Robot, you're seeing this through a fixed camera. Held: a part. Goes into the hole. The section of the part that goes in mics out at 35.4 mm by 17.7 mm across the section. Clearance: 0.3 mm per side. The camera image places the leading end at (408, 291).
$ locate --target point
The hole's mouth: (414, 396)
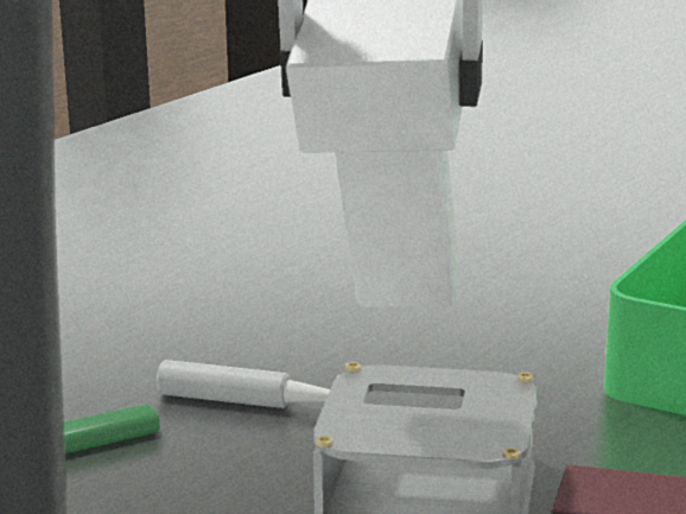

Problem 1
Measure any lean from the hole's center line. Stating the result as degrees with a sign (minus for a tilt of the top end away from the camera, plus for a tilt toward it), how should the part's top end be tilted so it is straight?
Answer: -15°
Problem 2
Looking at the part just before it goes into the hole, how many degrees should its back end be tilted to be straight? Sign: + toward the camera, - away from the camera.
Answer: -15°
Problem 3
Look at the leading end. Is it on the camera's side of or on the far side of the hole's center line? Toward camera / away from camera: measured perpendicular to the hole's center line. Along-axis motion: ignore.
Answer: Camera's side
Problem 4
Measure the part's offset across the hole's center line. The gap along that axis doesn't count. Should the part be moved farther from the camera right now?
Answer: Yes
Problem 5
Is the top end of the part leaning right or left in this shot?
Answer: Left.
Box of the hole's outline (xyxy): [361, 382, 466, 409]
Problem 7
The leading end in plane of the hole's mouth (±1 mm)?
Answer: No
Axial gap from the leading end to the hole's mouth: 42.8 mm
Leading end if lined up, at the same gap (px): (415, 286)
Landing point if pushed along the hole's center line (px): (408, 401)
